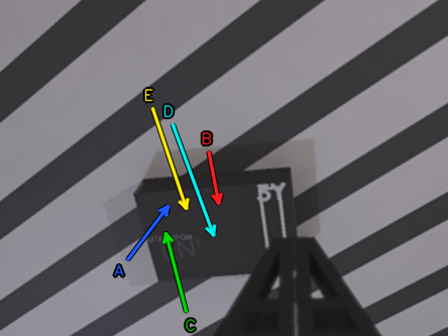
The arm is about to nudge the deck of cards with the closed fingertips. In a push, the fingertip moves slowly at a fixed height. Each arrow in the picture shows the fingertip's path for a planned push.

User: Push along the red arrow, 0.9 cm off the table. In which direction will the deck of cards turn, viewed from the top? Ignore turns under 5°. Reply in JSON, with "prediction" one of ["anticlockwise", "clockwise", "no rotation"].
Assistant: {"prediction": "no rotation"}

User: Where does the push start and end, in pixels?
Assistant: From (209, 152) to (218, 203)
